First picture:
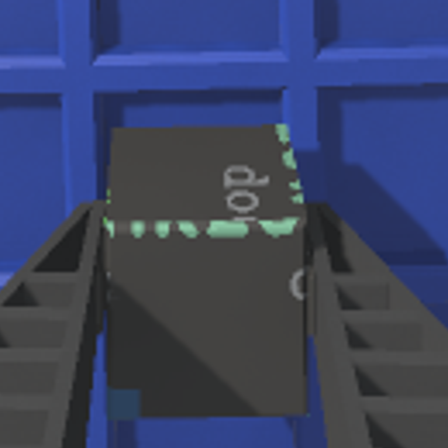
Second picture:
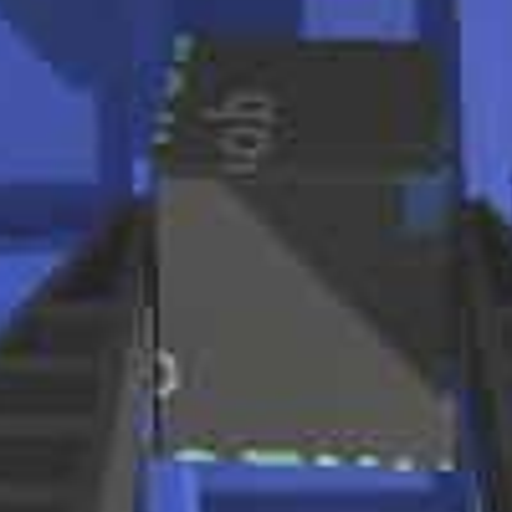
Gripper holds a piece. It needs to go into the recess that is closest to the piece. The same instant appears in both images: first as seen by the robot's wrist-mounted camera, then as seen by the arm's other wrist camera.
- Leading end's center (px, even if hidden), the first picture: (200, 208)
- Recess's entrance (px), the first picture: (194, 185)
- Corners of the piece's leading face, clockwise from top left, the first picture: (117, 129), (281, 126), (282, 285), (119, 289)
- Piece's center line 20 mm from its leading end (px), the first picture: (206, 300)
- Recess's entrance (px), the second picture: (315, 105)
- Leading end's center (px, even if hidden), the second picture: (307, 160)
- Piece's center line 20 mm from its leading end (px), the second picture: (302, 290)
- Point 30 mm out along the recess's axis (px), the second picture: (320, 291)
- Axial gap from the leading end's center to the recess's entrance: 7.9 mm
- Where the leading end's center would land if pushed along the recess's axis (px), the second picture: (307, 117)
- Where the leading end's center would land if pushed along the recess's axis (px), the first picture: (200, 177)
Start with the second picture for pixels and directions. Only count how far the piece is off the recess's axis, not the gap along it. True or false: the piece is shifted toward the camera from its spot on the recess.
False
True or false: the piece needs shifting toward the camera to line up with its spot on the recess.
True
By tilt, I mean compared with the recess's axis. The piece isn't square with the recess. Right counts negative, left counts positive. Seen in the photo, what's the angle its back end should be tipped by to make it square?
-2.1°
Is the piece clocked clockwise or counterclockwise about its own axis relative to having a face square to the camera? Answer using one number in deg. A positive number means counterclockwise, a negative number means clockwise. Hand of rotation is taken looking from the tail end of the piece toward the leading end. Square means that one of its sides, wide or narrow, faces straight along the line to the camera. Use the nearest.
3.0
